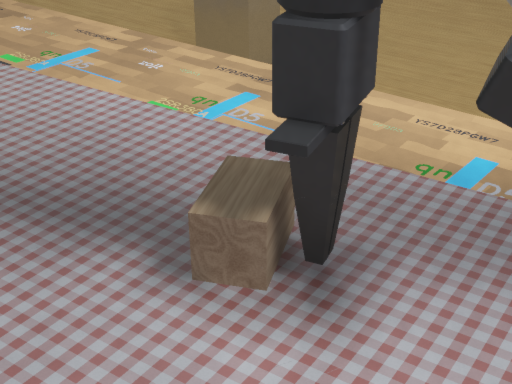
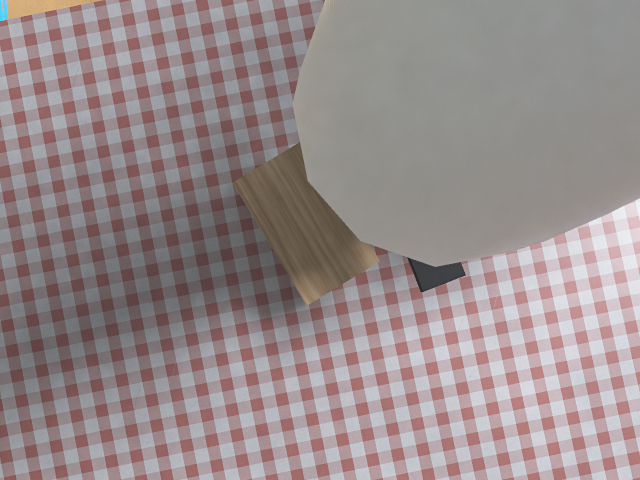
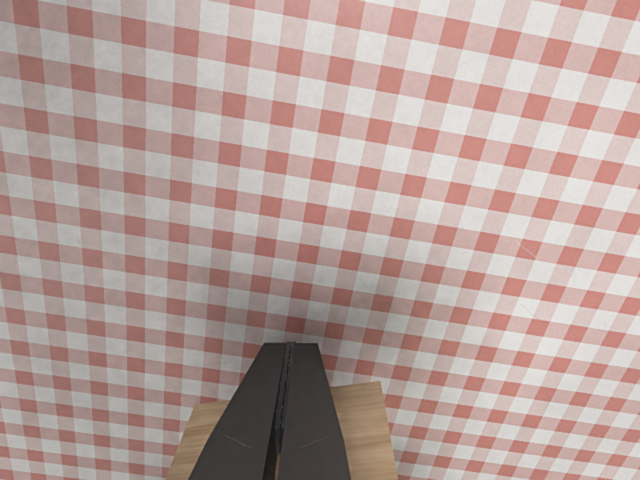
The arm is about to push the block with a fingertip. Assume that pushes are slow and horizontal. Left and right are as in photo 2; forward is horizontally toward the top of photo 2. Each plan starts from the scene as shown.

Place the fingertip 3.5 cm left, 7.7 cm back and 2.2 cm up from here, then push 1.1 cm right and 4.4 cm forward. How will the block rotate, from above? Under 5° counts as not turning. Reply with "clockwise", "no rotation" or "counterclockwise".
counterclockwise

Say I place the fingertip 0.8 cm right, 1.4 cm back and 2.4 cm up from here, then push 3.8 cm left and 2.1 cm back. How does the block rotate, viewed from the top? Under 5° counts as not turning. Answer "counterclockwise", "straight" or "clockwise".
clockwise

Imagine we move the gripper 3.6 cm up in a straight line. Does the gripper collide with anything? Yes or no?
No

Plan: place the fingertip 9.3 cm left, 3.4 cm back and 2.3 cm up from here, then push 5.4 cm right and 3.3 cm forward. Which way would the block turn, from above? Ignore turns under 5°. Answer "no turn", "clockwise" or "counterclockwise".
clockwise

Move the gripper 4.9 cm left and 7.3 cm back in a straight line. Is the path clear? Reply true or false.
false
